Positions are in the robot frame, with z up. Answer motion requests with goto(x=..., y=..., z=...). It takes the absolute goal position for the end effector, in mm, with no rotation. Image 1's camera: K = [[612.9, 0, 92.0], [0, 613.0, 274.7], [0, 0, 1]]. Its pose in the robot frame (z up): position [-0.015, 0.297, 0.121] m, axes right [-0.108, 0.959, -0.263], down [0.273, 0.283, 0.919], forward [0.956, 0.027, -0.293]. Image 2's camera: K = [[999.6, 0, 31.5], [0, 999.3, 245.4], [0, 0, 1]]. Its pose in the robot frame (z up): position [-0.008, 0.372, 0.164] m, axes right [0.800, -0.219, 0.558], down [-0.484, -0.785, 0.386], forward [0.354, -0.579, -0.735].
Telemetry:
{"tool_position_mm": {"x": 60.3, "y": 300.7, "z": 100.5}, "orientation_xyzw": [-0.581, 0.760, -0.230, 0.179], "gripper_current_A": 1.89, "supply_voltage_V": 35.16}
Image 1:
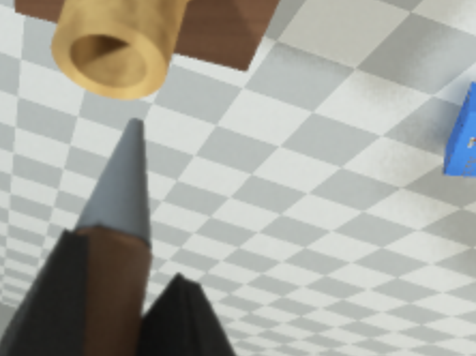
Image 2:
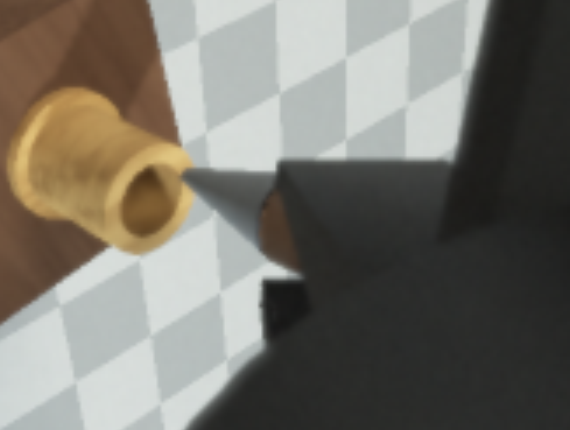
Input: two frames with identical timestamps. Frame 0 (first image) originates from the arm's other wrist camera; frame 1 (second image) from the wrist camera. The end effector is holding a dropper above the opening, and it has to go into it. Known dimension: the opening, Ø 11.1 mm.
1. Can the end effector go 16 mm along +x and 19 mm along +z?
goto(x=76.3, y=300.7, z=119.5)

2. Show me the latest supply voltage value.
35.16 V
